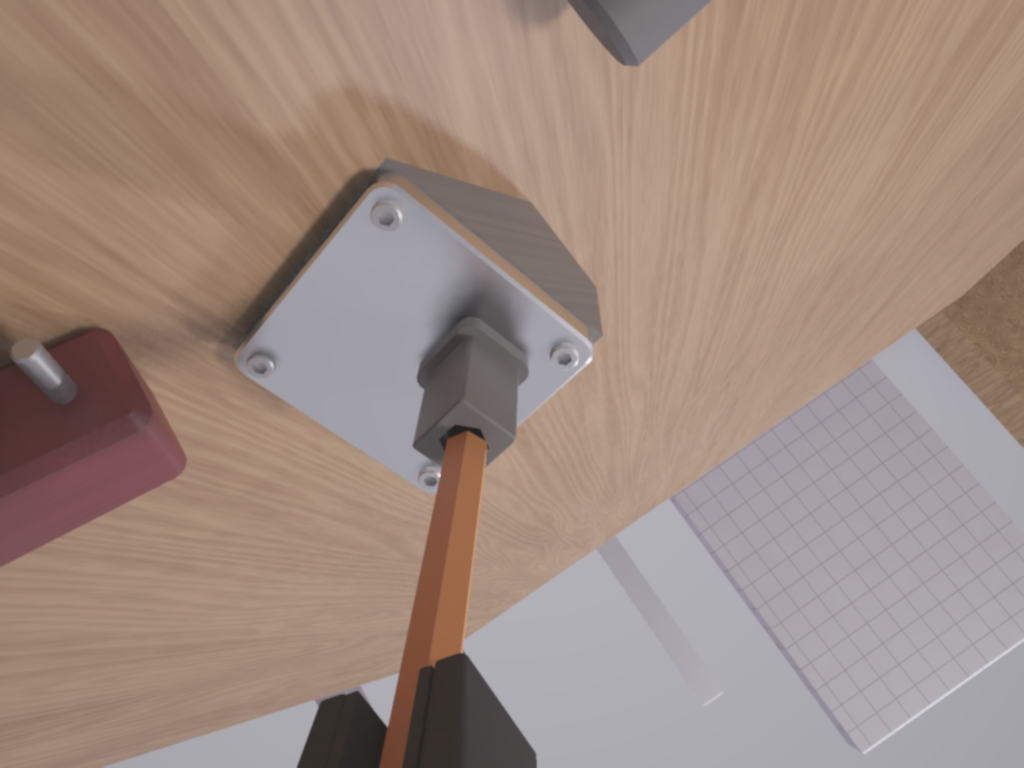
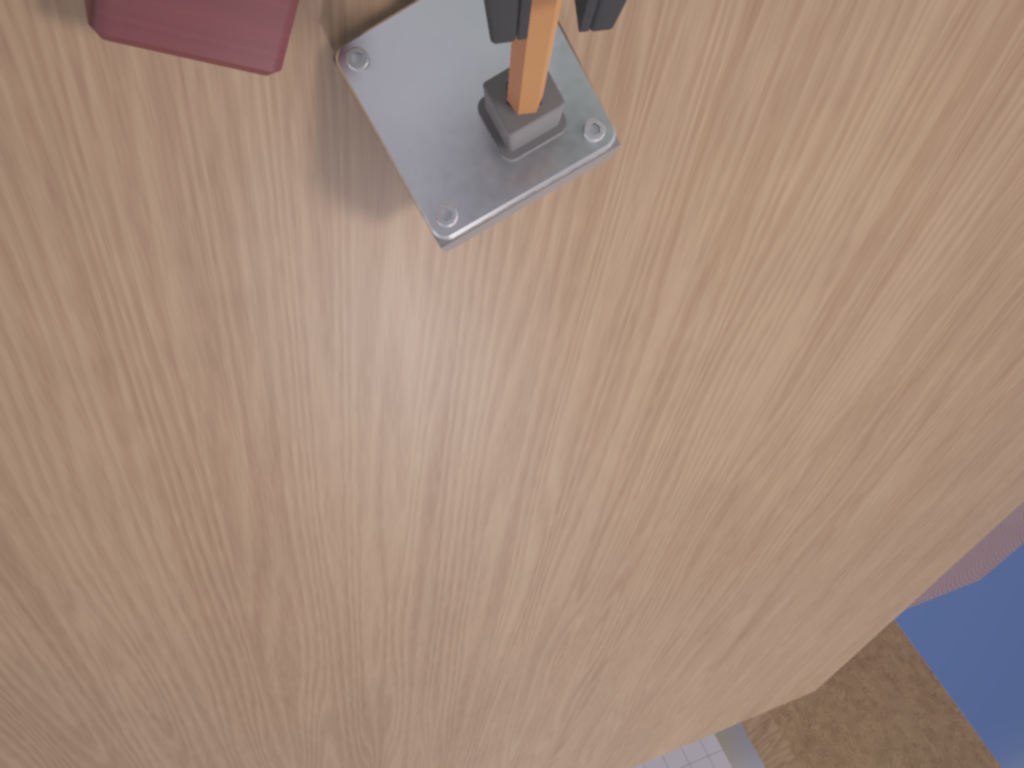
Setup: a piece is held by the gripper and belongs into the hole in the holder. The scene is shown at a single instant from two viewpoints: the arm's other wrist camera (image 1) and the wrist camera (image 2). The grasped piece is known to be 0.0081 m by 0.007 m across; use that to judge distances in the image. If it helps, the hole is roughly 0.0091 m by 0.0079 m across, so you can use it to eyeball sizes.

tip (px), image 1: (466, 450)
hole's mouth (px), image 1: (463, 443)
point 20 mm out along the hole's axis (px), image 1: (454, 521)
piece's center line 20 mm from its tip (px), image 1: (455, 517)
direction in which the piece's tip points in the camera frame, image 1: [0.04, -0.46, 0.89]
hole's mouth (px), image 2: (524, 93)
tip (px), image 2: (524, 97)
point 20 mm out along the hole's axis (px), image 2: (526, 69)
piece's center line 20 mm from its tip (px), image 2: (529, 63)
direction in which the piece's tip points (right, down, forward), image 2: [-0.03, -0.01, 1.00]
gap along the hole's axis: 0.6 mm
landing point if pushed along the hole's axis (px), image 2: (524, 98)
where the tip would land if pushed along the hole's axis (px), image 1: (467, 448)
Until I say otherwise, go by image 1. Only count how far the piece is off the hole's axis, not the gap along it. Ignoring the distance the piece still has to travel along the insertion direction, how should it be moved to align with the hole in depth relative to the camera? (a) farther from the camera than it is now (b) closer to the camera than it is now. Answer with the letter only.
b
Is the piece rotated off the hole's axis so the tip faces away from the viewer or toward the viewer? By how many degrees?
6.1° away
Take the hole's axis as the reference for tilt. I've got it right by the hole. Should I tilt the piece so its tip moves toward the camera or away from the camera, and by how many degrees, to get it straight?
Tip toward the camera, 6.1°
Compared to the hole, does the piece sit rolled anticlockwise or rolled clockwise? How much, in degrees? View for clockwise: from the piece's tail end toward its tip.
21.8° clockwise
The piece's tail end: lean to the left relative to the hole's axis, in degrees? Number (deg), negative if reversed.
1.4
